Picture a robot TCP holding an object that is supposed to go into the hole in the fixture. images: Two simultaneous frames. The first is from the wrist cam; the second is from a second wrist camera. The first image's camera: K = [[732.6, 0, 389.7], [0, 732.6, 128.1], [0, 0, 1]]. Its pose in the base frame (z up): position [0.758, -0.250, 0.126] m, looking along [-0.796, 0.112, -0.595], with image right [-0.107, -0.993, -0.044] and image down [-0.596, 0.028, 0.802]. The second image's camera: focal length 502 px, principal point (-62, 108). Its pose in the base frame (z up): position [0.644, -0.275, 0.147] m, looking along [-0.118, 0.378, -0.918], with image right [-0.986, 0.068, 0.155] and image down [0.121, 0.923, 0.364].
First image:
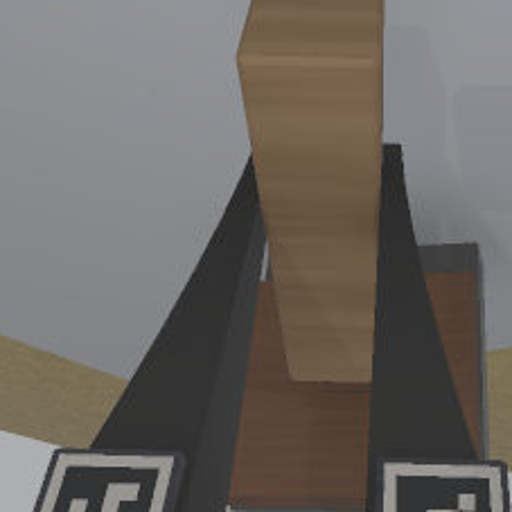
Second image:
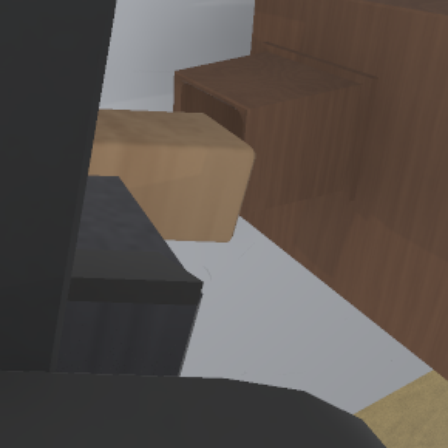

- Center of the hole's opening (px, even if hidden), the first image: (350, 303)
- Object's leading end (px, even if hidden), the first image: (336, 343)
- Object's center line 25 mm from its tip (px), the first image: (333, 290)
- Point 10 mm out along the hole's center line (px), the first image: (342, 288)
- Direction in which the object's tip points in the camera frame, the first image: [-0.01, 0.71, 0.70]
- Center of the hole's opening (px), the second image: (204, 139)
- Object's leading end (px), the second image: (218, 174)
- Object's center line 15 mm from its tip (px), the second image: (153, 172)
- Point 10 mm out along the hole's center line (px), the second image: (167, 147)
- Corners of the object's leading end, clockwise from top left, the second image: (205, 116), (257, 153), (231, 239), (187, 192)
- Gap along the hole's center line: 6 mm
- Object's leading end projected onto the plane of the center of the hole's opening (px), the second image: (242, 169)
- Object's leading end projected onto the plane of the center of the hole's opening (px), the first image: (342, 351)
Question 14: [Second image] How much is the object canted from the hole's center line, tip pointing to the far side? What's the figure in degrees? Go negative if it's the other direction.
-0.8
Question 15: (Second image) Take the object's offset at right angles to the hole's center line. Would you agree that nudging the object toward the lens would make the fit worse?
Yes
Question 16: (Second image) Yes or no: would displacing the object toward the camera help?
No
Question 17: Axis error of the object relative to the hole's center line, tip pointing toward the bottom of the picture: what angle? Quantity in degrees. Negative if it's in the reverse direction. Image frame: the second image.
+14.7
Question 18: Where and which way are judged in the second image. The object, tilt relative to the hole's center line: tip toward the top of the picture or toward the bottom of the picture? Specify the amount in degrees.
14.7° down
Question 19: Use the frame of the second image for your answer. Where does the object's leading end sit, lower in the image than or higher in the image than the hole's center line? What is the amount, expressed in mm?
9 mm lower
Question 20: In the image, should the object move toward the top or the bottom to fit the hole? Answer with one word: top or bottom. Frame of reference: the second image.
top
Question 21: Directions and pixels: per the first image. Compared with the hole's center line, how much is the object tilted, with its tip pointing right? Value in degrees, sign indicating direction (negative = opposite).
-12.0
